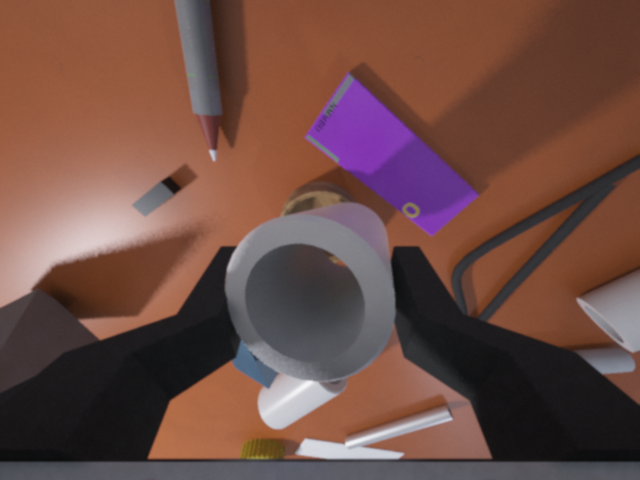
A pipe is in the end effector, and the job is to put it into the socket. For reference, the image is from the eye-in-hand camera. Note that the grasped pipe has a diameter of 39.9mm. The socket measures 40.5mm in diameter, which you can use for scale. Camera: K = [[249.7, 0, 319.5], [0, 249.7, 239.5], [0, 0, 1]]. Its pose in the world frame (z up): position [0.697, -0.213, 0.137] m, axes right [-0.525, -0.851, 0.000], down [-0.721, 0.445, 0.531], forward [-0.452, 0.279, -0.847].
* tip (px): x=347, y=241
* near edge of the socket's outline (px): x=316, y=197
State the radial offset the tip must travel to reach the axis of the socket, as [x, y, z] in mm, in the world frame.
[6.3, 12.7, 0.0]
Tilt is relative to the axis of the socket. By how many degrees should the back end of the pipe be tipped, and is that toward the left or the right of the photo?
11°, toward the right.
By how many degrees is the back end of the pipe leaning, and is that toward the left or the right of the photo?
11°, toward the left.
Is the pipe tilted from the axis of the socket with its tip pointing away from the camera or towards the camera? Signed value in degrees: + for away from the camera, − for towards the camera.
23
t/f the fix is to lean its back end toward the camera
false
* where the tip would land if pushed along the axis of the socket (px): x=345, y=229
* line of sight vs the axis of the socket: 30°
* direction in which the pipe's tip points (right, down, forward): [0.24, -0.18, 0.96]
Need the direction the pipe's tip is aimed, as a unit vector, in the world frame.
[-0.43, -0.01, -0.90]
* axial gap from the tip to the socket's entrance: 12.3 mm
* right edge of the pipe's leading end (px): x=387, y=239
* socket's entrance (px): x=320, y=231
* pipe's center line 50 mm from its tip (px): x=327, y=269
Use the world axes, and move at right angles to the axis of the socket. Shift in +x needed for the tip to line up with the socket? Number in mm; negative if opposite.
6.3
